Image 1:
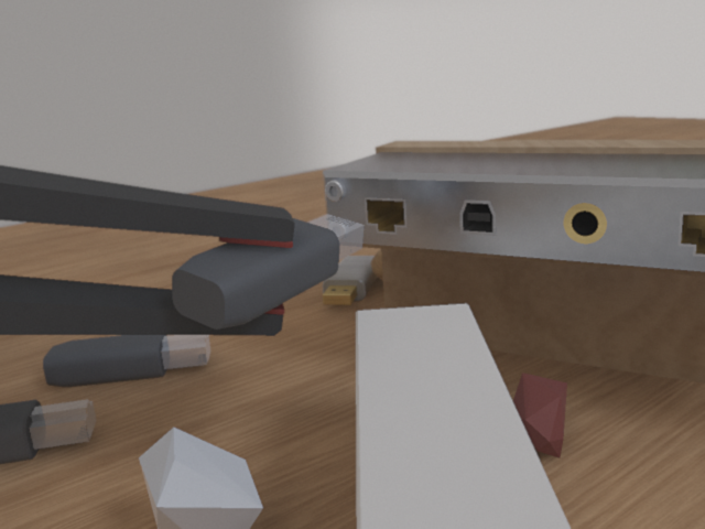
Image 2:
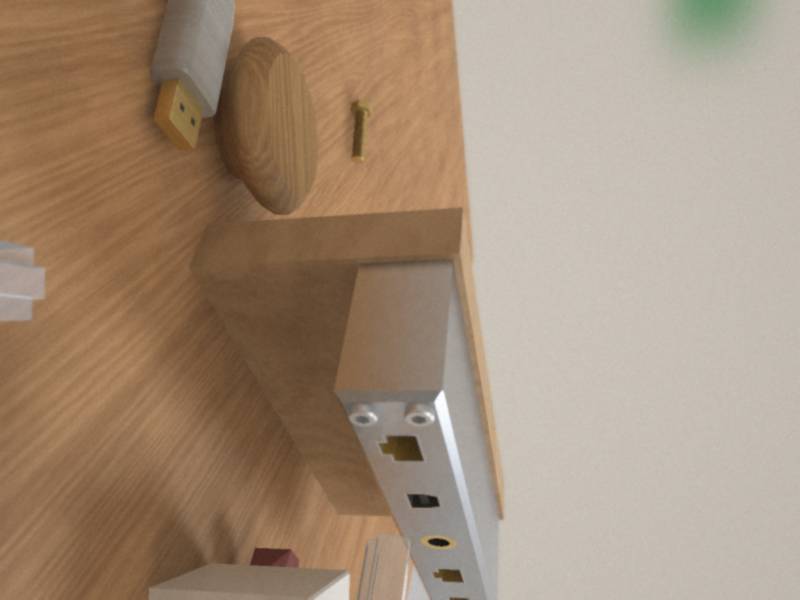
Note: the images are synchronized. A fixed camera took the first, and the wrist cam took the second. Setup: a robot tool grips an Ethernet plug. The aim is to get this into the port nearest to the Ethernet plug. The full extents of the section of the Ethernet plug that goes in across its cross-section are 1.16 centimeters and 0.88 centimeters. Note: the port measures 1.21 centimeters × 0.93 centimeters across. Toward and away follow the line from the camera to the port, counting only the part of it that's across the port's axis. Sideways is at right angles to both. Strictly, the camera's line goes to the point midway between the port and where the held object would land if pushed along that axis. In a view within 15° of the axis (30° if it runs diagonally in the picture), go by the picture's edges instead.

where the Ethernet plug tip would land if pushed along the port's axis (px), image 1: (384, 212)
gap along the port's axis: 23 mm
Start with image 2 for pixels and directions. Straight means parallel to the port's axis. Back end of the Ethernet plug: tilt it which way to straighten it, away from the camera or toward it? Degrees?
Away from the camera, 3°
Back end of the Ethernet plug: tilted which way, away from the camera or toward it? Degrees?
Toward the camera, 3°
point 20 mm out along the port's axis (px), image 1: (350, 229)
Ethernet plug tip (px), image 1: (345, 231)
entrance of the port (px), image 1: (385, 212)
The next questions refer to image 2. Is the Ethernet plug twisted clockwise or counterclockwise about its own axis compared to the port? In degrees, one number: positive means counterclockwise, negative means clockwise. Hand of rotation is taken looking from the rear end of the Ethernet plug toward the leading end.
-10
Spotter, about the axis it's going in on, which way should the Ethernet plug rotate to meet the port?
Counterclockwise
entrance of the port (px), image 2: (405, 448)
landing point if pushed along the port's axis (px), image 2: (405, 448)
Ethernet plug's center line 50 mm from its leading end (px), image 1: (210, 293)
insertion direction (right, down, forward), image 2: [0.11, -0.76, 0.64]
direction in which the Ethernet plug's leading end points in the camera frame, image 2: [0.14, -0.72, 0.68]
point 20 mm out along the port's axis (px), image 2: (395, 534)
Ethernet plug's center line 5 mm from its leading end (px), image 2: (390, 570)
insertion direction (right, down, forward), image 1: [0.50, -0.28, 0.82]
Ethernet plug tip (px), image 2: (394, 546)
